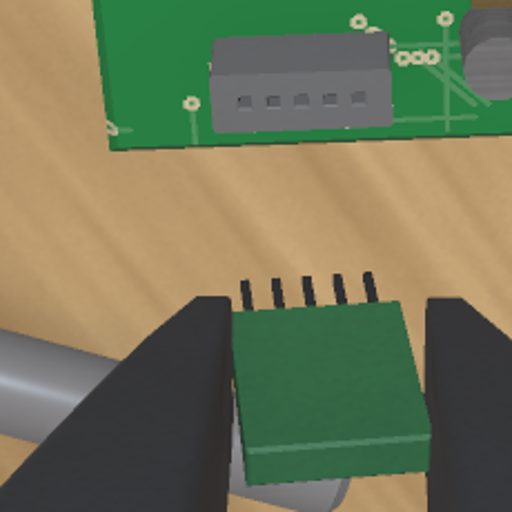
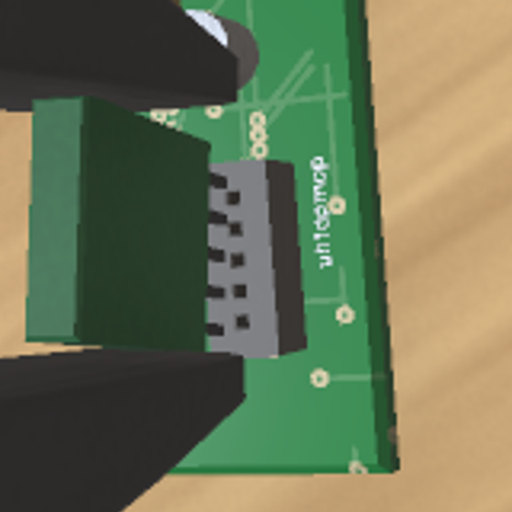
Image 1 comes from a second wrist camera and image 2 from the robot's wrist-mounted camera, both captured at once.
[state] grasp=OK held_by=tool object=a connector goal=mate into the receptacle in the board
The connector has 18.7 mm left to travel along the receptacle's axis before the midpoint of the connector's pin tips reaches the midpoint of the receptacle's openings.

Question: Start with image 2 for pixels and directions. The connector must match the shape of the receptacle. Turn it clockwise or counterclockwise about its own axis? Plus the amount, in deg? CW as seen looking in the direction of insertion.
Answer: Counterclockwise, 3°

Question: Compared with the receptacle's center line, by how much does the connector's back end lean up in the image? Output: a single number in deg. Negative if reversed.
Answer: +7
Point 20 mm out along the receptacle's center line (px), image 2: (132, 267)
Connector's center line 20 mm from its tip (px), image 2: (84, 224)
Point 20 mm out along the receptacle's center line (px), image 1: (297, 227)
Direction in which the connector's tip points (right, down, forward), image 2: [0.43, 0.10, 0.90]

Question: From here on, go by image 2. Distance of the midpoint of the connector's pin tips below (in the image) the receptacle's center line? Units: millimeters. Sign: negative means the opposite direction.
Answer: -0.4
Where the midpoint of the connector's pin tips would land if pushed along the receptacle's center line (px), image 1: (309, 159)

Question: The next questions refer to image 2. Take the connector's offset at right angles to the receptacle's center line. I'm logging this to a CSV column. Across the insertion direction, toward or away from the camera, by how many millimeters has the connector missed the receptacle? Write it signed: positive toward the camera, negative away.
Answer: 6.2

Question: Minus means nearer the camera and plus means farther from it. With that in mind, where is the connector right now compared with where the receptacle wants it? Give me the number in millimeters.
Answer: -6.2 mm
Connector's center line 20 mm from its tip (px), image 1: (334, 432)
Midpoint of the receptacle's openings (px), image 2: (237, 260)
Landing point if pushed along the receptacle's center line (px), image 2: (309, 250)
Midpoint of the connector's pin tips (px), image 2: (220, 256)
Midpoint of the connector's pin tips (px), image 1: (306, 279)
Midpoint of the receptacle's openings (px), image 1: (301, 101)

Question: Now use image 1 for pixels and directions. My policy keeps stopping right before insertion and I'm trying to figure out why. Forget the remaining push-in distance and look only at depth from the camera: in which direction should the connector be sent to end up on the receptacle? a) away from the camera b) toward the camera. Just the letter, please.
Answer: b

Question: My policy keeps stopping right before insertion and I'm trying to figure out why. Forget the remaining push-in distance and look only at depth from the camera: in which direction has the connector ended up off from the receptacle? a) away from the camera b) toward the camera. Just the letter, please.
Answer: a
